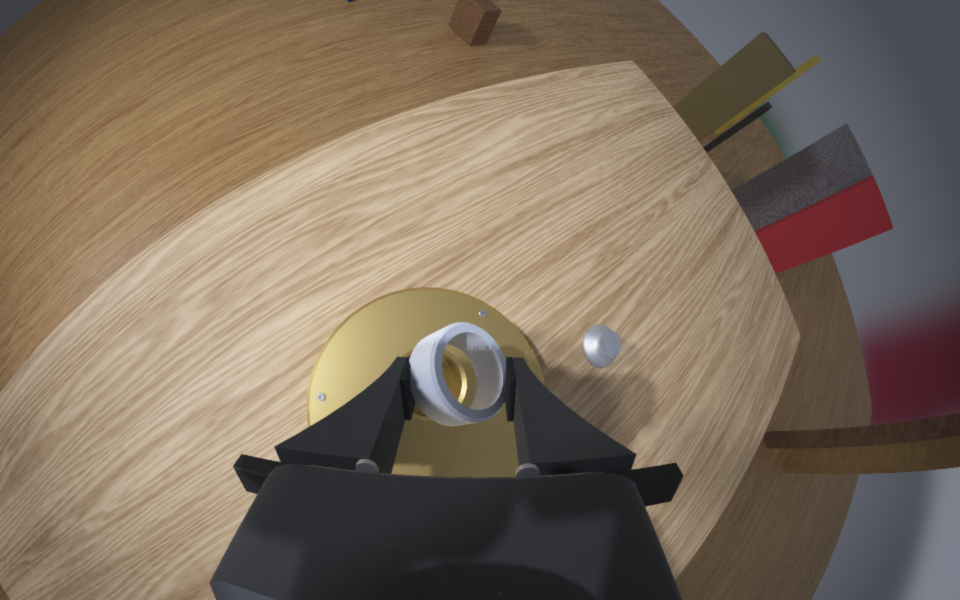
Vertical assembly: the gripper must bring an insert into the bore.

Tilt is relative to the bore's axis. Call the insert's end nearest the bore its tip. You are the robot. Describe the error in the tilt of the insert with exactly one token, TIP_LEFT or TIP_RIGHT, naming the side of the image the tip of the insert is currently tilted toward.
TIP_LEFT
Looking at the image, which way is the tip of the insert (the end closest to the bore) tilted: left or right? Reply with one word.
left
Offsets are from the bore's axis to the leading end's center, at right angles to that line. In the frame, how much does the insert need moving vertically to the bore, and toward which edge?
1 mm, toward the bottom edge
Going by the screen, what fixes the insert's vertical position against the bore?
Bring it lower
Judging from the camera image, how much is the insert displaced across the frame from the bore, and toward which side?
4 mm toward the left
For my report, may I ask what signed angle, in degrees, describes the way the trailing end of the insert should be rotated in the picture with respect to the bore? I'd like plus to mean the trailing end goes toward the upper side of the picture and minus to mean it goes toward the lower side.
-10.4°
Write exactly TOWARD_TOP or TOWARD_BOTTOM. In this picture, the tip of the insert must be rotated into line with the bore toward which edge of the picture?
TOWARD_TOP
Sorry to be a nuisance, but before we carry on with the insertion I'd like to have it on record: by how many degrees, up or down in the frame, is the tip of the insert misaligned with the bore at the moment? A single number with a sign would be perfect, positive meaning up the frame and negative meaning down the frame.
-10.4°
